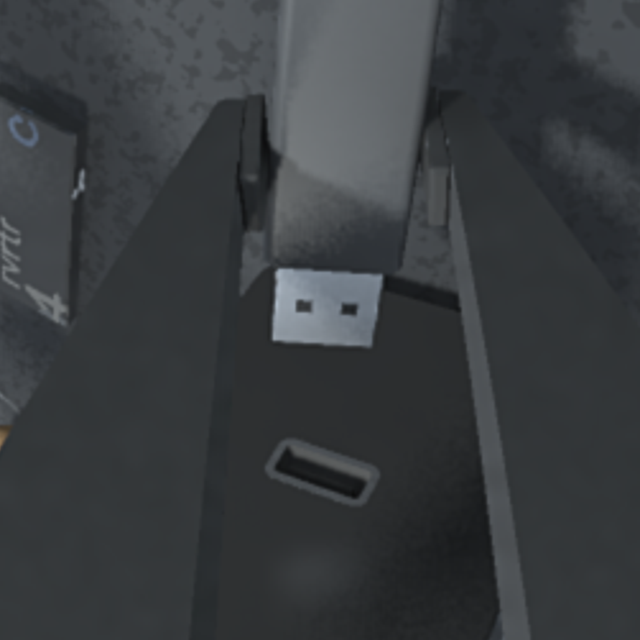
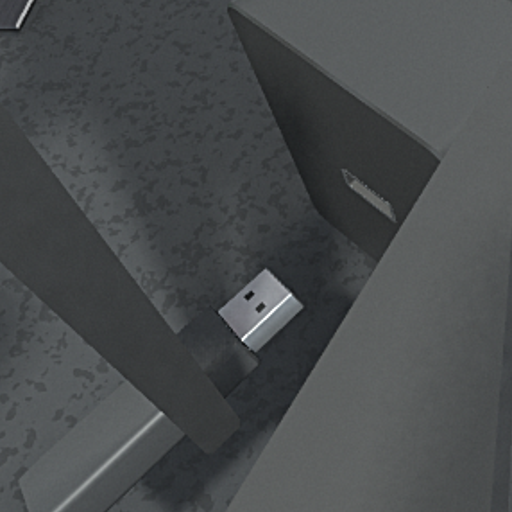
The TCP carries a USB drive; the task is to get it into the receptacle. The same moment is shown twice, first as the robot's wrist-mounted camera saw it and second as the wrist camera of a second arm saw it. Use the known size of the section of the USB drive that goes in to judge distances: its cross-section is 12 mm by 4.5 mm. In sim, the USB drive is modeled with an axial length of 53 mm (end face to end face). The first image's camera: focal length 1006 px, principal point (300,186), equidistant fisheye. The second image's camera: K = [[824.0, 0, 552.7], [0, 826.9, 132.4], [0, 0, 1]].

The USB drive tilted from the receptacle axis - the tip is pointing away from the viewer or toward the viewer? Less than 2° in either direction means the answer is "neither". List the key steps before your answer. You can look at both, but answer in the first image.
Tip at (322,333)
30 mm back along its center line: (347,112)
If it were straight, that would be at (321,121)
The difference has a component of 11.4 px away from the viewer
At about 5.05 px/mm, that's 11.4 / 5.05 = 2.3 mm
Its back end leans asin(2.3 / 30) = 4° that way, so its tip points toward the viewer
Answer: Toward
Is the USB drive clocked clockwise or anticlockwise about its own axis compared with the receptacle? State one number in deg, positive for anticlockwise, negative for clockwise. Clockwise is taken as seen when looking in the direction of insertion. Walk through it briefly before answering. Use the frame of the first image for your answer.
Across its tip, its midline runs from (273,329) to (371,336)
Matched to the receptacle, that would run from (278,317) to (367,349)
So it's rolled about 24° anticlockwise
Answer: 24
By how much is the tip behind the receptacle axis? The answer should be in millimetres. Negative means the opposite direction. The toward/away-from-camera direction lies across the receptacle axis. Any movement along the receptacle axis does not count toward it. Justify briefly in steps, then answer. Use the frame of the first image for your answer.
The first image: tip at (322,333), receptacle at (322,471)
The second image: tip at (285,286), receptacle at (368,195)
Let g be the gap along the axis, d the offset away from the first image's camera, and s the offset to the right in the first image
s ≈ 0.1 mm
In the first image it looks 16.8 mm out along the axis: 0.62 g + 0.79 d = 16.8
In the second image it looks 23.2 mm out along the axis: 0.96 g + 0.15 d + 0.21 s = 23.2
Solving: g = 23.7 mm, d = 2.6 mm
Answer: 2.6
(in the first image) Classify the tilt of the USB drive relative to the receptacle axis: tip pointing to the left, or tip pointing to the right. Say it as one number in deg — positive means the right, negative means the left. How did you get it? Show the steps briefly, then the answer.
Tip at (322,333)
30 mm back along its center line: (347,112)
If it were straight, that would be at (321,121)
The difference has a component of 26.4 px to the right
At about 9.58 px/mm, that's 26.4 / 9.58 = 2.8 mm
Its back end leans asin(2.8 / 30) = 5° that way, so its tip points to the left
Answer: -5
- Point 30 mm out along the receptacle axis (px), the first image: (321,309)
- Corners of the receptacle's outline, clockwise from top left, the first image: (288,443), (373,472), (358,500), (271,470)
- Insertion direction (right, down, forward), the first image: [0.02, 0.81, 0.58]
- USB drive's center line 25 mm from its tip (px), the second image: (178,386)
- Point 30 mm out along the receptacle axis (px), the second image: (251,301)
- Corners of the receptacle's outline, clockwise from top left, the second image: (344,171), (388,205), (392,218), (349,185)
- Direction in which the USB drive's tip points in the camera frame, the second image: [0.67, -0.66, 0.35]
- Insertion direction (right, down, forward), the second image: [0.63, -0.63, 0.46]
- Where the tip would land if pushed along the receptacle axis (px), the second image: (374,204)
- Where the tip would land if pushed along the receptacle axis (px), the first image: (322,456)
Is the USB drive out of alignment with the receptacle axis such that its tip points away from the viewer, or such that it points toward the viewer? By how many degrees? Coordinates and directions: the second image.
7° toward
